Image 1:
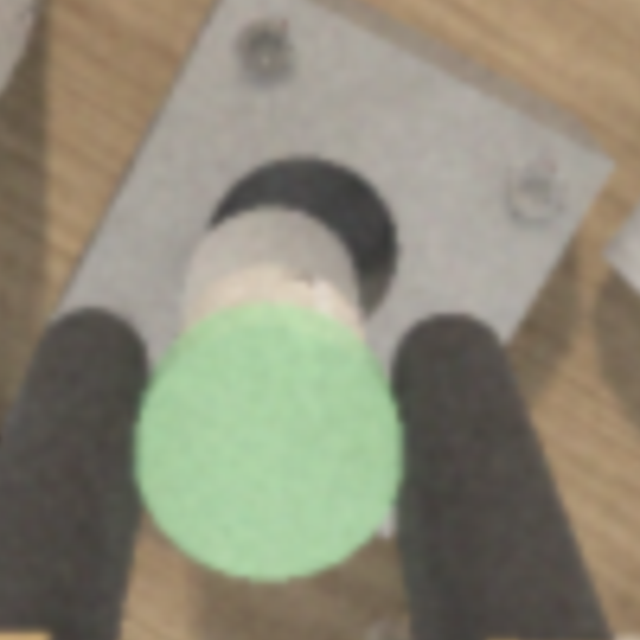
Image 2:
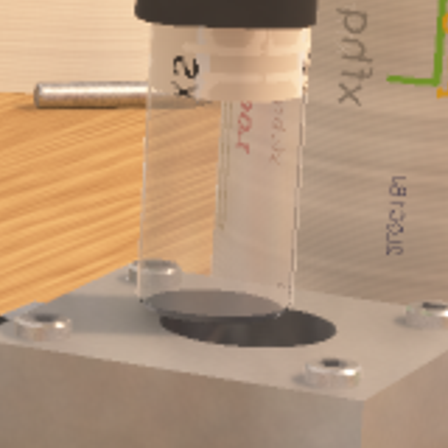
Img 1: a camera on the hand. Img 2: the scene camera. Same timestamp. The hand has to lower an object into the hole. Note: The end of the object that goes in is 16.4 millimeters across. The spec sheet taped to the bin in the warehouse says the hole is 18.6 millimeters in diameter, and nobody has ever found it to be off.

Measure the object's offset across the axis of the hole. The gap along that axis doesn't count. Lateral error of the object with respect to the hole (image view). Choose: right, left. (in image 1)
Left
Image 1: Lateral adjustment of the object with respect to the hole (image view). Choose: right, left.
Right
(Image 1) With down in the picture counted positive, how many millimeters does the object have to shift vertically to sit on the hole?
-3.4 mm
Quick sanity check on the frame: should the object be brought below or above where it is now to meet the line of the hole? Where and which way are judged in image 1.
Above
